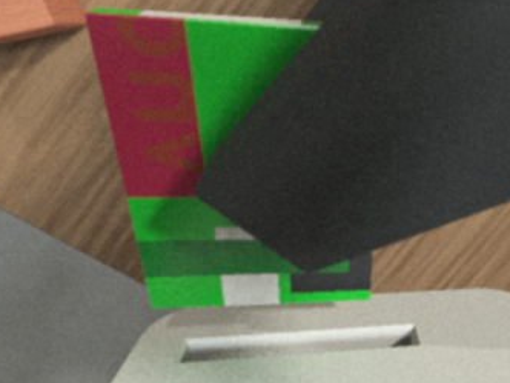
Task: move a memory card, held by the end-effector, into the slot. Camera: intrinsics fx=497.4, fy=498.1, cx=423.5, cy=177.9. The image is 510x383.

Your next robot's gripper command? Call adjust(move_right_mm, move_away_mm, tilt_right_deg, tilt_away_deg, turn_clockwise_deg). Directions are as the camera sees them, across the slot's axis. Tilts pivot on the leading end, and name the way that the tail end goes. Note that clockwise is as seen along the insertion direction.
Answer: adjust(3.9, -4.0, 0, 14, 0)

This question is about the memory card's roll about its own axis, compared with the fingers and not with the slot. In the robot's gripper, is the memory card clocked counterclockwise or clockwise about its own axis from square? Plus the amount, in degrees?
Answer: 0.0°
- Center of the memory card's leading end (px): x=266, y=299
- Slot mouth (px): x=303, y=342
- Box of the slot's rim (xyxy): [178, 326, 416, 361]
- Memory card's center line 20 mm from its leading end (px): x=254, y=145
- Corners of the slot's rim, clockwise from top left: x=187, y=340, x=412, y=326, x=416, y=343, x=178, y=361
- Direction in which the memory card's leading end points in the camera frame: [-0.10, 0.87, 0.49]
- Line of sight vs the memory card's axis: 47.2°
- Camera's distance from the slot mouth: 6.1 cm
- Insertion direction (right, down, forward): [-0.04, 0.96, 0.27]
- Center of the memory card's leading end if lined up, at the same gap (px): x=302, y=312
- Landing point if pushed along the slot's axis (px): x=267, y=327
